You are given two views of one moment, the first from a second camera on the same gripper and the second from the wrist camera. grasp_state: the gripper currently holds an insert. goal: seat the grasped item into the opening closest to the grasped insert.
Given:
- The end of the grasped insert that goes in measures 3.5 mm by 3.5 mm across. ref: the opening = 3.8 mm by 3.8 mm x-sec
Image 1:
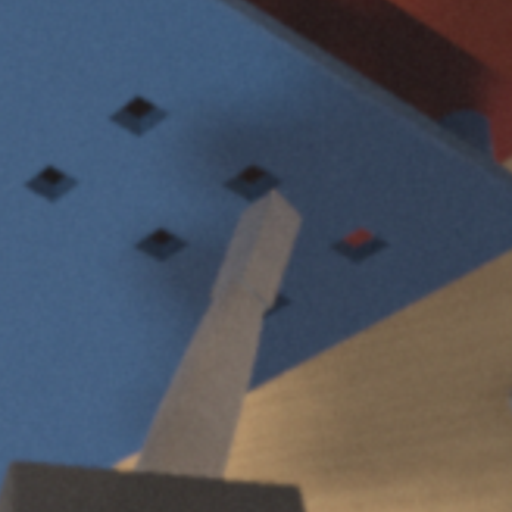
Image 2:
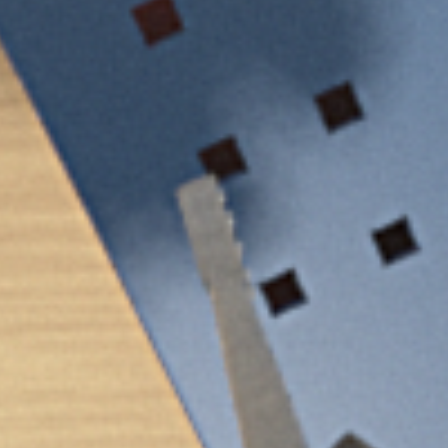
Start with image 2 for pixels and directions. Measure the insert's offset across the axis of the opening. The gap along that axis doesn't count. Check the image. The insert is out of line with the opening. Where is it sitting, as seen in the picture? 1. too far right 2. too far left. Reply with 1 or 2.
2
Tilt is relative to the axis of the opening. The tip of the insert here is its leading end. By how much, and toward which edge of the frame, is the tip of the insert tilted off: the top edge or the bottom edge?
20° toward the top edge
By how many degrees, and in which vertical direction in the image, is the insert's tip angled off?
20° up
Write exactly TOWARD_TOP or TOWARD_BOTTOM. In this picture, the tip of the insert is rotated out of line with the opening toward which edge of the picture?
TOWARD_TOP
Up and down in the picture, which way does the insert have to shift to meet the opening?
Up
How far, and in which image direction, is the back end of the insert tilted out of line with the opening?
6° to the right
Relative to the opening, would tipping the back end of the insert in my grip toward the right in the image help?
No
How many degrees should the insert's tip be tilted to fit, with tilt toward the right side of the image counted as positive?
6°
